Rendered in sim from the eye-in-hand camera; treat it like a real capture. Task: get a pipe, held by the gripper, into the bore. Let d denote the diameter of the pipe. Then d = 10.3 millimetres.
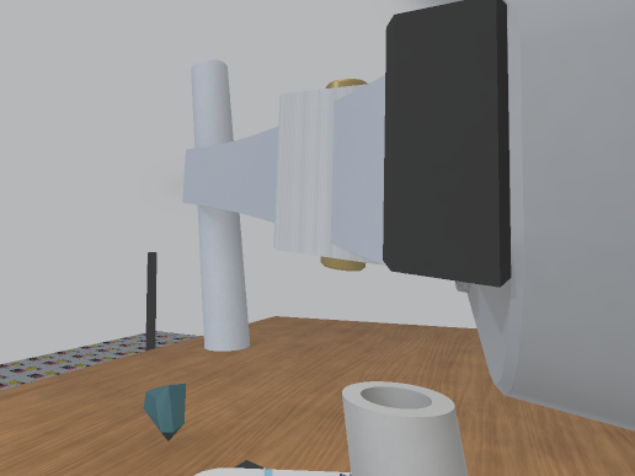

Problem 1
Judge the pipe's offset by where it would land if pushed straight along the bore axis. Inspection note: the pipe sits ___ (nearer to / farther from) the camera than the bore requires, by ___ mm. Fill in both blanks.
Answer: Farther from, 13.6 mm
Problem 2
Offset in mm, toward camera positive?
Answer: -13.6 mm
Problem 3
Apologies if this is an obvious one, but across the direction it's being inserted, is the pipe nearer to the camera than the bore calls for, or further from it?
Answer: further
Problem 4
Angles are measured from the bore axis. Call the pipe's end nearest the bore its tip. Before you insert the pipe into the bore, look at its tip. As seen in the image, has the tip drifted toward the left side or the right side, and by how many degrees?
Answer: The right side, 1.7 degrees
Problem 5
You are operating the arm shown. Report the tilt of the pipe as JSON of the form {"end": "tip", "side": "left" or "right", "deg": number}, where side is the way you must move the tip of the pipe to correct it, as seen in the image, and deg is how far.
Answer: {"end": "tip", "side": "left", "deg": 1.7}
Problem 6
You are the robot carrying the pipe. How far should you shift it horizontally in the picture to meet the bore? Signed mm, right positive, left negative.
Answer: +30.7 mm
